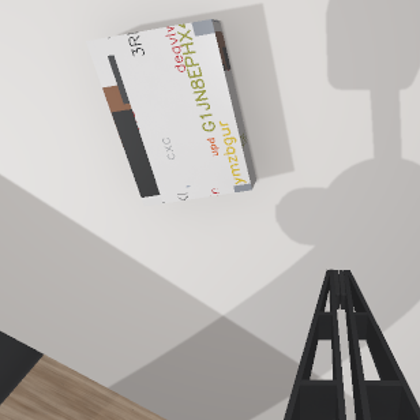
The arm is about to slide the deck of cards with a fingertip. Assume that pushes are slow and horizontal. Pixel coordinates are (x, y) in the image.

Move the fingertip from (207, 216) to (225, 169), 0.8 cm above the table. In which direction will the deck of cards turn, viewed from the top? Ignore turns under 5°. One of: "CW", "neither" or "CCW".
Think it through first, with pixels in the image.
In the image, it goes mostly up.
The center of mass is at (180, 117).
The push's line passes right of the center of mass.
Pushing up, right of the center of mass, turns it counterclockwise.
Answer: CCW
